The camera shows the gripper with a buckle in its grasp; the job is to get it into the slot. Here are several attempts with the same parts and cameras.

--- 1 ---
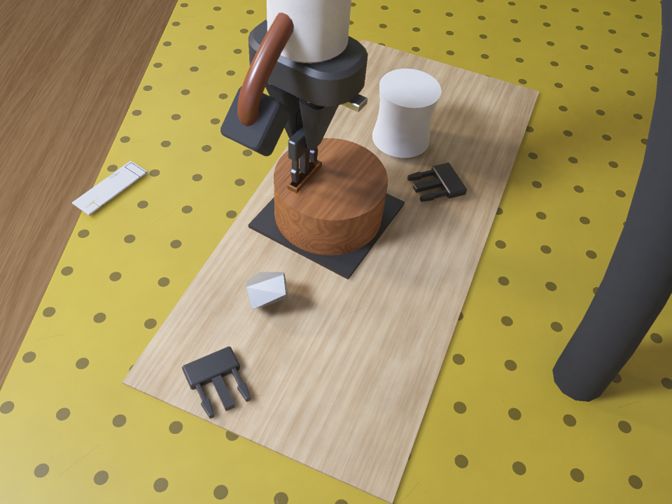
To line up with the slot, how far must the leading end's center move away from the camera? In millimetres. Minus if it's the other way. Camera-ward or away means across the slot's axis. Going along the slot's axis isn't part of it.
0.0
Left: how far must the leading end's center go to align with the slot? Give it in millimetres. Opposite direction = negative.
-0.6
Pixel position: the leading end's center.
(304, 170)
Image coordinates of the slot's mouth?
(305, 172)
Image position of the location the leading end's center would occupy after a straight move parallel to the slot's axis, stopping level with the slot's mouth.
(304, 172)
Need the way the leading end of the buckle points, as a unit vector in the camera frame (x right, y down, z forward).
[-0.05, 0.62, 0.78]

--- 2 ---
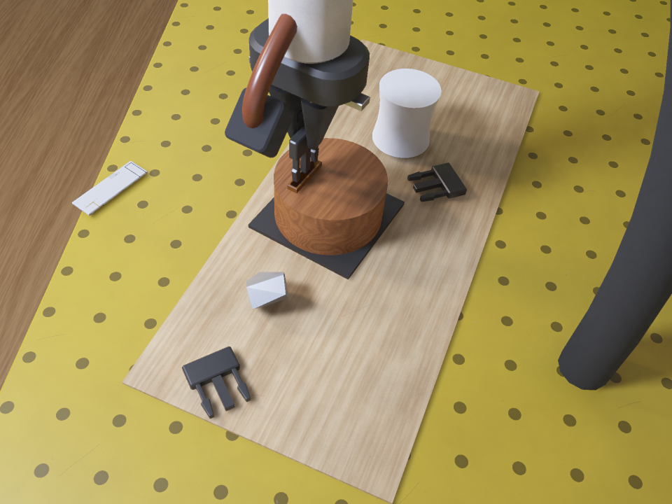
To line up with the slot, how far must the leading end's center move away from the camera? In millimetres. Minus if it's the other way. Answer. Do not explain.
0.0
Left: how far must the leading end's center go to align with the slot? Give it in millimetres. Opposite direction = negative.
0.0
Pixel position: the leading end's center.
(305, 170)
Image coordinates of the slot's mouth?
(305, 172)
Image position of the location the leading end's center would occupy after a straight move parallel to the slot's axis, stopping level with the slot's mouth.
(305, 172)
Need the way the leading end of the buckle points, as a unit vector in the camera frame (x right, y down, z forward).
[-0.05, 0.61, 0.79]

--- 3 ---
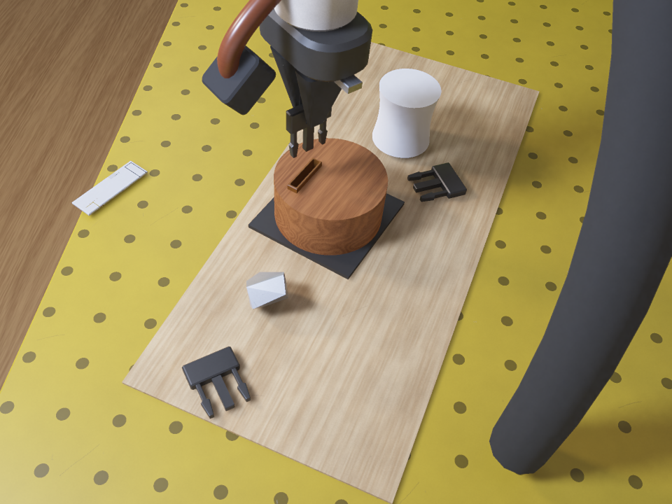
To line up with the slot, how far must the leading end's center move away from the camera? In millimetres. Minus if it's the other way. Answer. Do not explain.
-1.4
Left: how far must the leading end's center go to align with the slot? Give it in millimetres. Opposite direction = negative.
1.7
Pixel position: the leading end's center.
(307, 148)
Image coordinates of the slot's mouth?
(305, 172)
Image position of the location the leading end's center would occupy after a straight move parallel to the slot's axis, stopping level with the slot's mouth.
(307, 171)
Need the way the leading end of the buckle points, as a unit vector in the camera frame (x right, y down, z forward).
[-0.05, 0.61, 0.79]

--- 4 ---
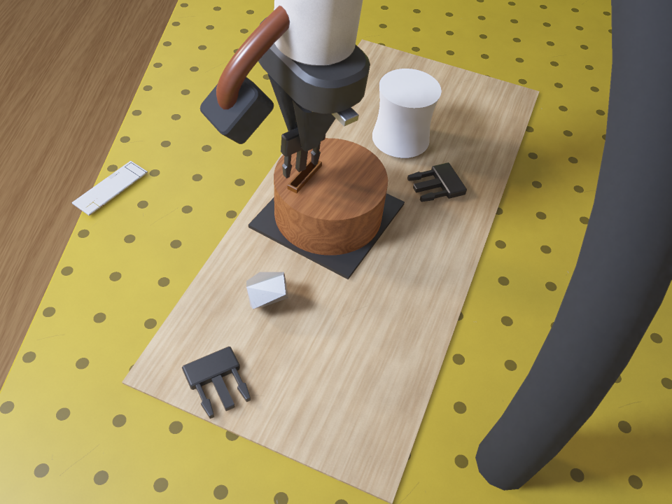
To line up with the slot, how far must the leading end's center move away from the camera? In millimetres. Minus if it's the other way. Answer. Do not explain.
6.9
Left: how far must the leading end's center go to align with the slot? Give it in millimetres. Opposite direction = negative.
-3.8
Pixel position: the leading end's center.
(300, 169)
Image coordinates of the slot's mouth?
(305, 172)
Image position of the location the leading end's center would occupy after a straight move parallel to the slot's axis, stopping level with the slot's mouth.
(300, 178)
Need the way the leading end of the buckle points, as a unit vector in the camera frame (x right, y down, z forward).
[-0.11, 0.58, 0.81]

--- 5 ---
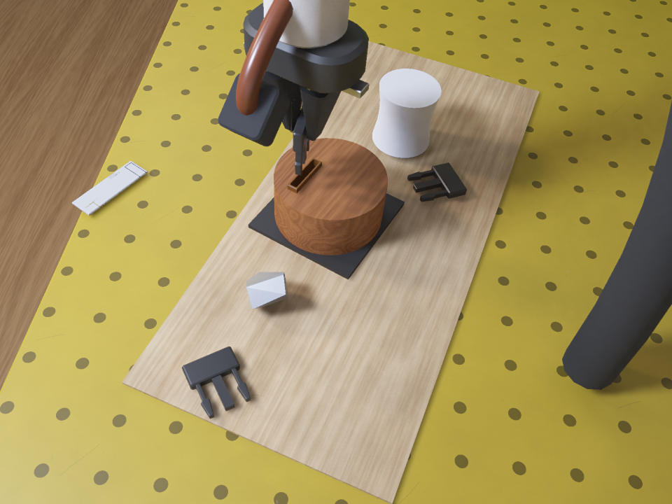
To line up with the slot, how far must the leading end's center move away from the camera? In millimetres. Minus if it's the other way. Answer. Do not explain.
5.9
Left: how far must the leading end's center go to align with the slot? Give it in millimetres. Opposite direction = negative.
-2.6
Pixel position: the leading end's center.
(302, 161)
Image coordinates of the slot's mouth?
(305, 172)
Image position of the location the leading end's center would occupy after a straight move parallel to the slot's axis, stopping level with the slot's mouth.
(301, 177)
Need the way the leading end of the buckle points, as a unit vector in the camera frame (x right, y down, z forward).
[-0.05, 0.61, 0.79]

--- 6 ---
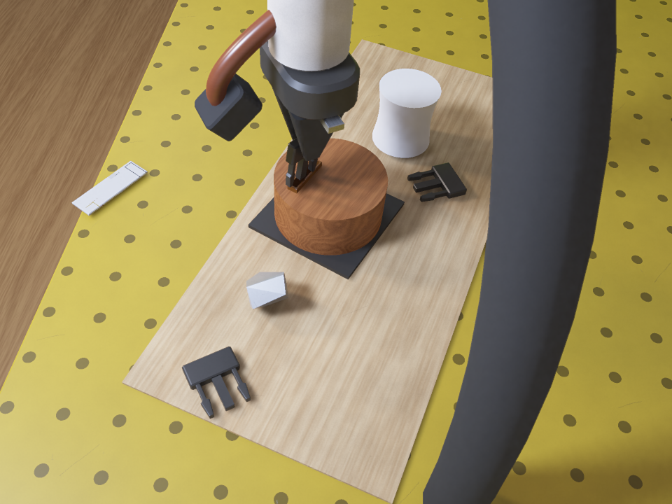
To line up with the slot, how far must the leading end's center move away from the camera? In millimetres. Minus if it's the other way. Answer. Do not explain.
6.7
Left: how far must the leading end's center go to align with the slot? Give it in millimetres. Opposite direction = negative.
-3.8
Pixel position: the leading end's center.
(300, 177)
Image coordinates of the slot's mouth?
(305, 172)
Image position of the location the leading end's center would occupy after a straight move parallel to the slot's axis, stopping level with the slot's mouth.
(300, 178)
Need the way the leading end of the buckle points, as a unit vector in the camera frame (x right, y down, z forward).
[-0.16, 0.62, 0.76]

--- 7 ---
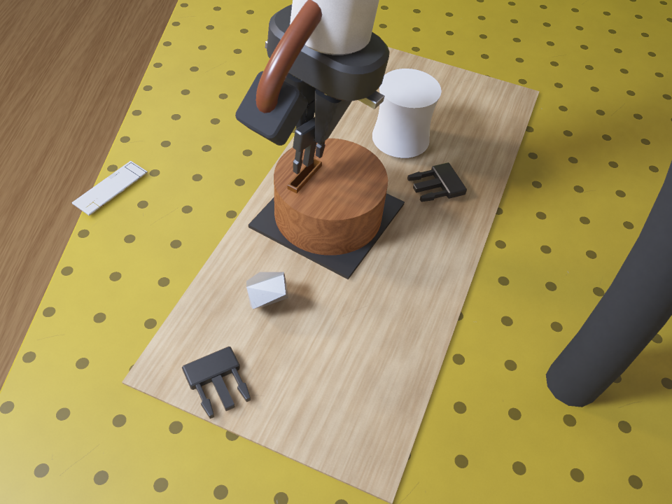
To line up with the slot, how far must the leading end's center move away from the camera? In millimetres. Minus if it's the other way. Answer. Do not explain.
1.4
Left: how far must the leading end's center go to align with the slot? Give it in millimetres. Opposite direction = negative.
1.9
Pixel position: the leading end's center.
(307, 163)
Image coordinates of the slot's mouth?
(305, 172)
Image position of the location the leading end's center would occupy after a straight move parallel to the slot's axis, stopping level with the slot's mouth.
(307, 174)
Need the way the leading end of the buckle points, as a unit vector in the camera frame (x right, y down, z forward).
[-0.15, 0.61, 0.78]

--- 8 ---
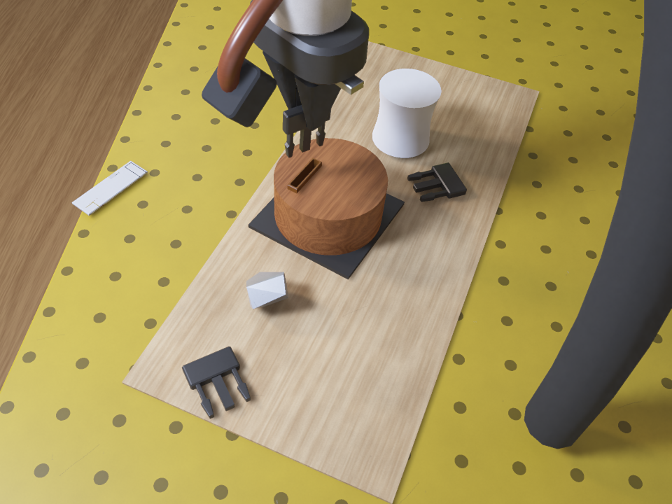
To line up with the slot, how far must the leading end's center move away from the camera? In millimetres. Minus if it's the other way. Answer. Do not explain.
2.1
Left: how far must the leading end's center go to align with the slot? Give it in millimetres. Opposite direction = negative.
-1.0
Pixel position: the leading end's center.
(304, 149)
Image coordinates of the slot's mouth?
(305, 172)
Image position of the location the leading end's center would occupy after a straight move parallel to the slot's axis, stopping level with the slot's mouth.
(303, 174)
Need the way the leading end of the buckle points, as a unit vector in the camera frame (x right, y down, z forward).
[-0.09, 0.57, 0.81]
